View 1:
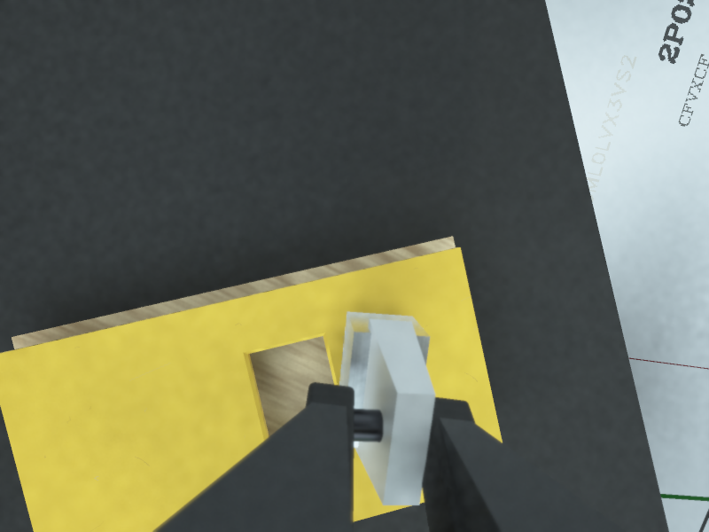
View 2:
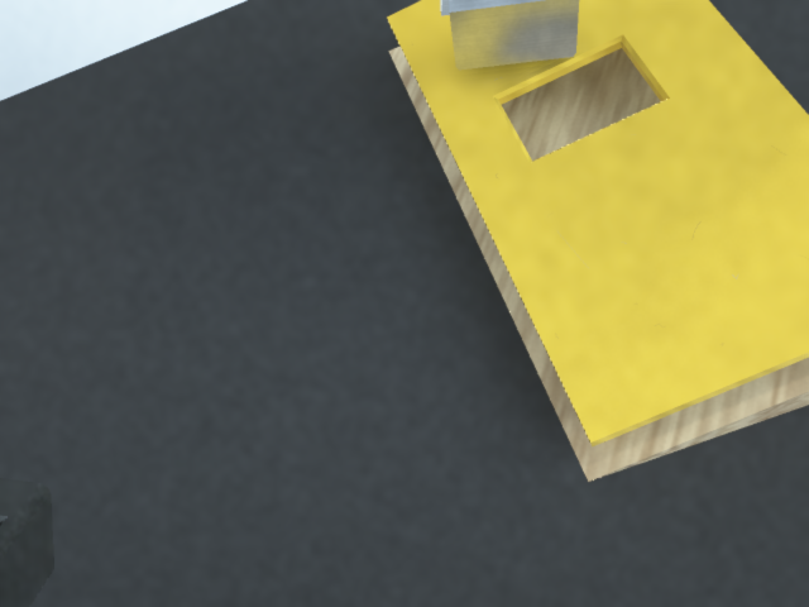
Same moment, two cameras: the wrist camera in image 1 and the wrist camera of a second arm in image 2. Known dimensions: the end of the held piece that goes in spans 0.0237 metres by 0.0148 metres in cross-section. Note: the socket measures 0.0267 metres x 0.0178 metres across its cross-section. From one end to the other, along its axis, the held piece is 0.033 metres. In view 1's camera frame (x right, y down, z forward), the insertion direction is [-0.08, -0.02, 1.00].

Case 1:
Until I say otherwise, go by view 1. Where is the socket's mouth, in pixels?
[298, 401]
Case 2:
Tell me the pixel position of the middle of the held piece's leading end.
[373, 362]
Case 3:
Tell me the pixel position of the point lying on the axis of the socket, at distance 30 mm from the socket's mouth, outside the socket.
[288, 468]
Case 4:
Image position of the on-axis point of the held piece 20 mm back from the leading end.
[391, 407]
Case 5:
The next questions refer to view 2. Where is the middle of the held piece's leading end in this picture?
[513, 39]
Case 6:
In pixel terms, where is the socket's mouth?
[577, 97]
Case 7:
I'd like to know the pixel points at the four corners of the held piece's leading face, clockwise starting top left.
[457, 23], [565, 9], [572, 56], [459, 70]
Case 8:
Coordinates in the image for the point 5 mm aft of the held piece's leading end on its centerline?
[512, 19]
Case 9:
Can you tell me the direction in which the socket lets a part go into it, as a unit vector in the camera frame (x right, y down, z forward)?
[0.29, 0.44, 0.85]
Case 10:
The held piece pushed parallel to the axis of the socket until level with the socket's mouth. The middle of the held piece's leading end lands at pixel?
[515, 48]
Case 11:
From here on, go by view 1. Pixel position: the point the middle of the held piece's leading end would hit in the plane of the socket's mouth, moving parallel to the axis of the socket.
[371, 359]
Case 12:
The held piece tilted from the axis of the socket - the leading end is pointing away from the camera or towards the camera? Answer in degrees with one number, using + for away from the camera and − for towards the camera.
-9
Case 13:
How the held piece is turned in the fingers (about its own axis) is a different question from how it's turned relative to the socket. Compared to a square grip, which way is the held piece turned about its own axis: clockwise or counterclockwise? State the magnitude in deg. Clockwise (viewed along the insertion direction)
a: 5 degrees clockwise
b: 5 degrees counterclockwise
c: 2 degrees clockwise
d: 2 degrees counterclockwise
d
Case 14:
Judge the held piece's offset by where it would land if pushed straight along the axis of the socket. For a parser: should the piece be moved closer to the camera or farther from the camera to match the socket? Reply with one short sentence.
It should be moved farther from the camera.
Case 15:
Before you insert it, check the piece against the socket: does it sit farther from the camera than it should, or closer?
Closer
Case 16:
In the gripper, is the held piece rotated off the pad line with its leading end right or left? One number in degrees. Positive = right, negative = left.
-5
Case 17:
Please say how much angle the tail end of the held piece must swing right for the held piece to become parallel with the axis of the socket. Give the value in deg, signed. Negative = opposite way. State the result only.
-1
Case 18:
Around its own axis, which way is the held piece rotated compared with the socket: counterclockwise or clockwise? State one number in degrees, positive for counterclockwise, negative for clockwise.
-18
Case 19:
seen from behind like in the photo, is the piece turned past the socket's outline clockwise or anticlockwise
clockwise
